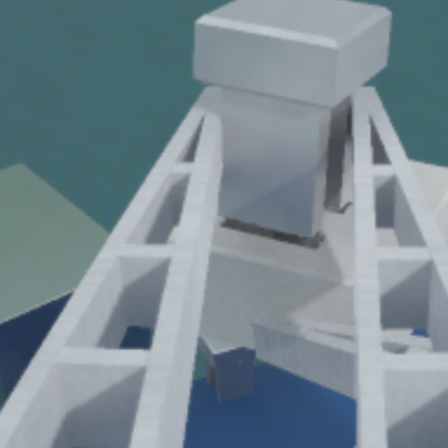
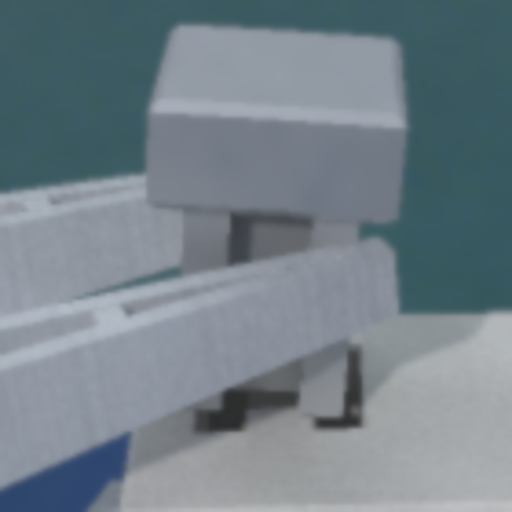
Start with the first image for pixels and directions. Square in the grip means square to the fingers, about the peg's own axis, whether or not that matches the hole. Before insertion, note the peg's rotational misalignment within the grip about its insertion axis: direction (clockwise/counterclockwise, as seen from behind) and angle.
Clockwise, 22°
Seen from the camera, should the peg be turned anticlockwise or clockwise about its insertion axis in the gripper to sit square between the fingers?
Anticlockwise
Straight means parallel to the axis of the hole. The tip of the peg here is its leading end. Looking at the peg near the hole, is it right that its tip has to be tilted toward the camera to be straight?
No
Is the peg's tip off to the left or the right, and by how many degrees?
The left, 2°
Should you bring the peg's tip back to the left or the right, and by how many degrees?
The right, 2°
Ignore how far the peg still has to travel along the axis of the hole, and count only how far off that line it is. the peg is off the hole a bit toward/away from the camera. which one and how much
toward, 2 mm
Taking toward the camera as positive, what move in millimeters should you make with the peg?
-2 mm
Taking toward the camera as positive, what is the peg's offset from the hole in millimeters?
2 mm
